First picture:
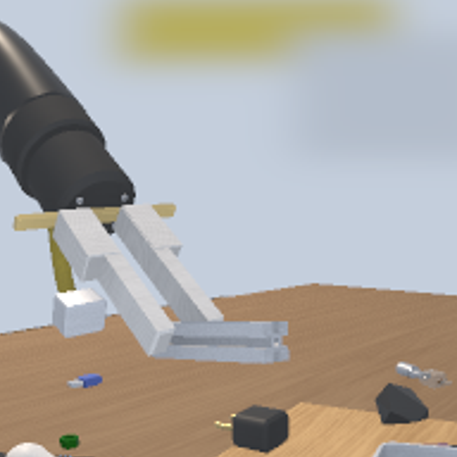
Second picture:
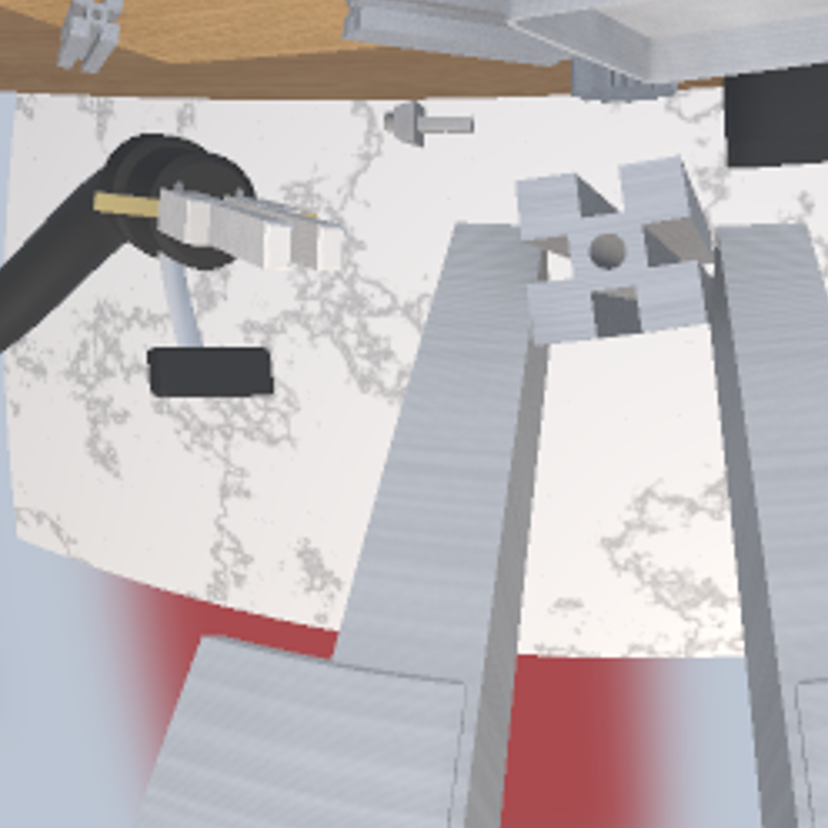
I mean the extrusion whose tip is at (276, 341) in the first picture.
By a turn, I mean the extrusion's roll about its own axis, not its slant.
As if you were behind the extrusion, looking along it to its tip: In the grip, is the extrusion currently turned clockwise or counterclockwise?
counterclockwise

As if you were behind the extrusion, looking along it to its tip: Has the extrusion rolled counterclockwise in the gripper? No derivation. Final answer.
yes

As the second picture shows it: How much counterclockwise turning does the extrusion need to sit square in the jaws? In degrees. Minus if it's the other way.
-8

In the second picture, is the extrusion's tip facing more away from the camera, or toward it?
away
